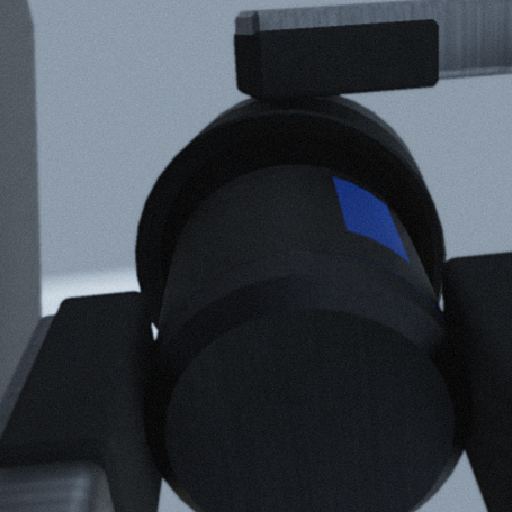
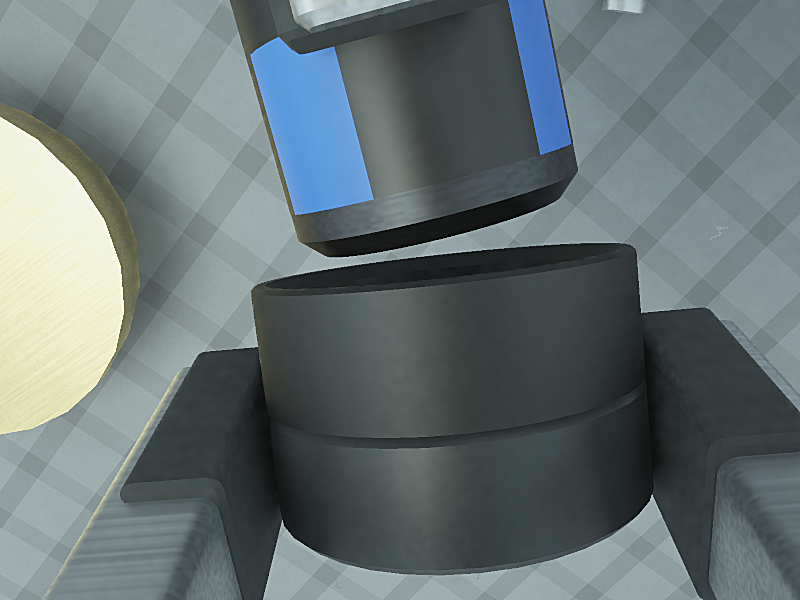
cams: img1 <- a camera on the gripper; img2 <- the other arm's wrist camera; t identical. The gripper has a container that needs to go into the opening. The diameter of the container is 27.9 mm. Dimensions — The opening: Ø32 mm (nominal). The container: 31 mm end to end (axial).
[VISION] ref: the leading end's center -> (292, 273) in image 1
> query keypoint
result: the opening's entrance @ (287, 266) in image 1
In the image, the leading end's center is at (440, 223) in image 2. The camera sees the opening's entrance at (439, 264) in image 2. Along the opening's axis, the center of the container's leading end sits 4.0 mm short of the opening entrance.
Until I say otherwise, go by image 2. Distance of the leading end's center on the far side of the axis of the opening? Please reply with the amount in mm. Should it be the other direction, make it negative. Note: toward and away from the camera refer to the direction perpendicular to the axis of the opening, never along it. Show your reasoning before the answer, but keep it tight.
Image 2: leading end at (440, 223), opening at (439, 264)
Image 1: leading end at (292, 273), opening at (287, 266)
Let g be the gap along the axis, d the offset away from image 2's camera, and s the offset to the right in image 2
s ≈ 0.5 mm
In image 2 it looks 4.0 mm out along the axis: 1.0 g + 0.06 d = 4.0
In image 1 it looks 0.7 mm across the axis (right is positive): -0.97 d - 0.24 s = 0.7
Solving: g = 4.1 mm, d = -0.8 mm
So: -0.8

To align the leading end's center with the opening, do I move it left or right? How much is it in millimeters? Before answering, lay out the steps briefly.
Leading end at (440, 223), opening at (439, 264)
Gap along the axis ≈ 4.0 mm
Pushed straight in, it lands at (444, 263)
Its miss has a component of 5.0 px right
Scale that way ≈ 9.99 px/mm
Offset = 5.0 / 9.99 = 0.5 mm
So: left, 0.5 mm

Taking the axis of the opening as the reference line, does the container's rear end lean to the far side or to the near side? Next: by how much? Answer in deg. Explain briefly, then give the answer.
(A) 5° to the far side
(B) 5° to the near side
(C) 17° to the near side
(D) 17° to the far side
If it were straight, the container would be seen about 89° from end-on
It's seen about 84° from end-on
Its rear end leans 89 - 84 = 5° to the near side, so its leading end points to the far side
So: B

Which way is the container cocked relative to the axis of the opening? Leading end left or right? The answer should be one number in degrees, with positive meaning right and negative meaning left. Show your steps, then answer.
Leading end at (440, 223)
10 mm back along its center line: (416, 122)
If it were straight, that would be at (429, 120)
The difference has a component of 13.7 px left
At about 10.34 px/mm, that's 13.7 / 10.34 = 1.3 mm
Its rear end leans asin(1.3 / 10) = 7° that way, so its leading end points right
So: 7

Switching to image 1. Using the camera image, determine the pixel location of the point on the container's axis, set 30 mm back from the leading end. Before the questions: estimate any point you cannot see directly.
(308, 429)

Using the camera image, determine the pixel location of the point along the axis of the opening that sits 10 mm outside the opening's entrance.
(281, 294)

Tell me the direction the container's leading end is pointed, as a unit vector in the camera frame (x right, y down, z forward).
[0.00, -0.41, 0.91]

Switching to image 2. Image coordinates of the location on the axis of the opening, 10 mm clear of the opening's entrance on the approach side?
(428, 163)

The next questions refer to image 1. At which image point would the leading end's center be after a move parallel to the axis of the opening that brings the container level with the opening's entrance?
(294, 262)

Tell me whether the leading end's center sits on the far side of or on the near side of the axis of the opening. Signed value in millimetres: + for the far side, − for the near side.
-0.7

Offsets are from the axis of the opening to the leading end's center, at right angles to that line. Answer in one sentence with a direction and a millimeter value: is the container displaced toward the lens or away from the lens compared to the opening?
It is displaced 0.7 mm toward the lens.

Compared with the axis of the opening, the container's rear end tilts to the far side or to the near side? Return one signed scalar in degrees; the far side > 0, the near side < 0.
6
